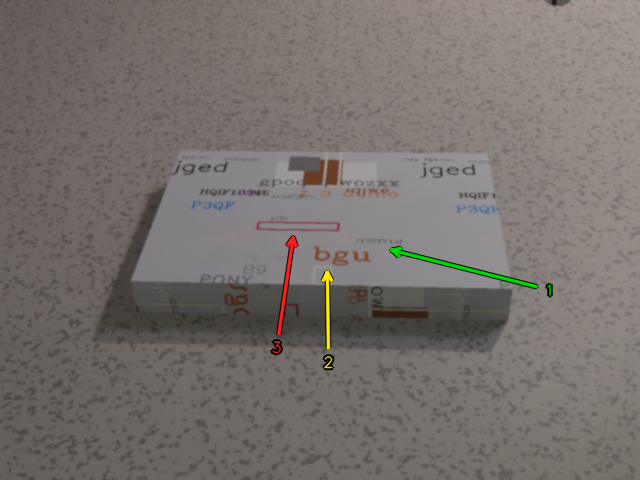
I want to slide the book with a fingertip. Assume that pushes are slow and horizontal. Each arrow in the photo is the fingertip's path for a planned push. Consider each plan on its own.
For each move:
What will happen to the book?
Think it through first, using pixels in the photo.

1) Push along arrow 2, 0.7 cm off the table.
Center of mass: (326, 226)
Path: (328, 348) to (327, 272)
The line of the push goes through the center of mass.
That leaves almost no lever to turn it.
Answer: It slides along with almost no turn.

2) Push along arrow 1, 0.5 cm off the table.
Center of mass: (326, 226)
Path: (536, 286) to (391, 250)
The line of the push goes through the center of mass.
That leaves almost no lever to turn it.
Answer: It slides along with almost no turn.
